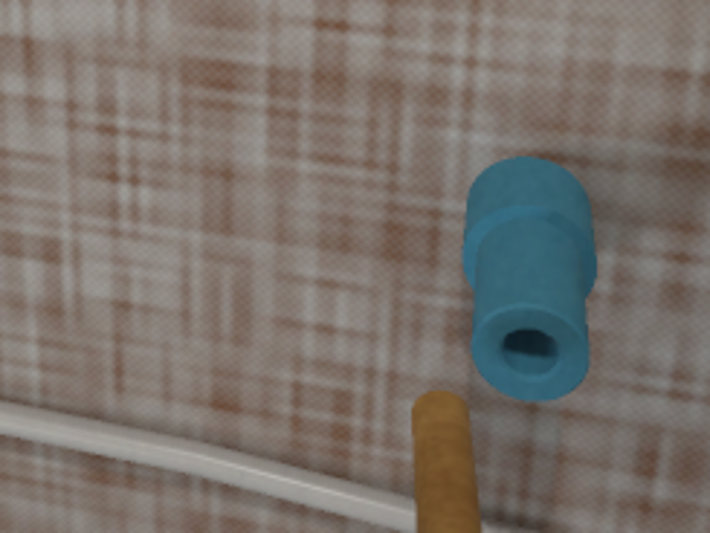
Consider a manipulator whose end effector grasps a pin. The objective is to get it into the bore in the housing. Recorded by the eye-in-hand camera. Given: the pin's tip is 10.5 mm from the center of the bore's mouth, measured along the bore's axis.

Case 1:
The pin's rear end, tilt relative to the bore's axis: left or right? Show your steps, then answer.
Tip at [440, 413]
10 mm back along its center line: [446, 490]
If it were straight, that would be at [433, 486]
The difference has a component of 12.8 px right
At about 9.51 px/mm, that's 12.8 / 9.51 = 1.3 mm
Its rear end leans asin(1.3 / 10) = 7° that way, so its tip points left
So: right

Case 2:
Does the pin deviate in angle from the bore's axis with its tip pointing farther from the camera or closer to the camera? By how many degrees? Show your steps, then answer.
If it were straight, the pin would be seen about 44° from end-on
It's seen about 46° from end-on
Its rear end leans 46 - 44 = 2° farther from the camera, so its tip points closer to the camera
So: closer, 2°

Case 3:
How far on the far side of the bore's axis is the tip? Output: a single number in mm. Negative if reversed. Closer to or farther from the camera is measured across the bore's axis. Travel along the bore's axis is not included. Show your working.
Tip at [440, 413], bore at [530, 355]
Gap along the axis ≈ 10.5 mm
Pushed straight in, it lands at [446, 348]
Its miss has a component of 3.3 px farther from the camera
Scale that way ≈ 6.71 px/mm
Offset = 3.3 / 6.71 = 0.5 mm
So: +0.5
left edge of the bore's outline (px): [501, 351]
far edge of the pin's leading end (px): [439, 436]
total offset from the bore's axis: 10.3 mm
